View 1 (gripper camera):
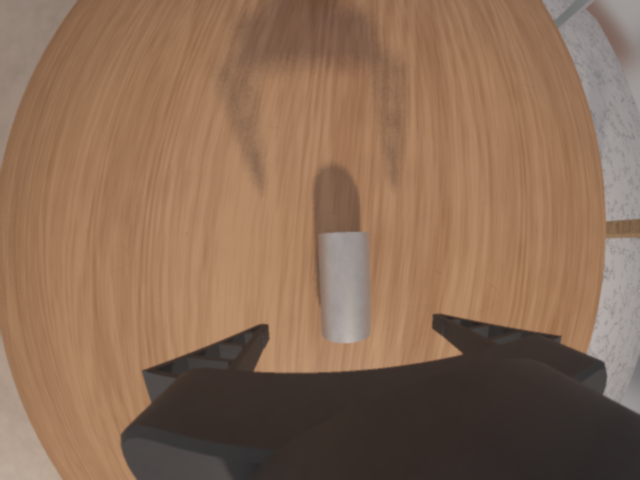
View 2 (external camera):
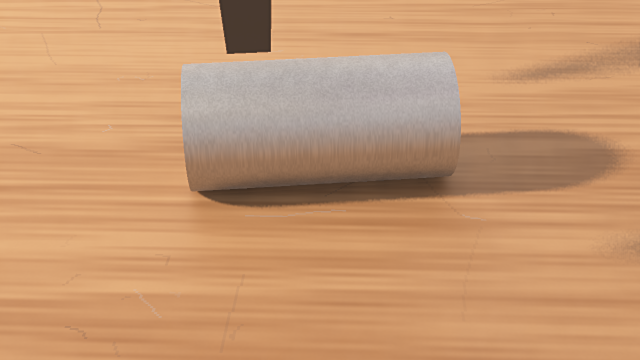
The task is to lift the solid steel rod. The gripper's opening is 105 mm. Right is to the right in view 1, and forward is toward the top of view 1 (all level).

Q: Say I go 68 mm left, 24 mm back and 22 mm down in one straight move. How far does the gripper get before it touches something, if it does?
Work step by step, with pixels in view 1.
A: Path of the gripper's tip: (354, 329) to (255, 348)
Height above the table: 68 mm to 45 mm
Nothing is in the way.
Answer: All the way
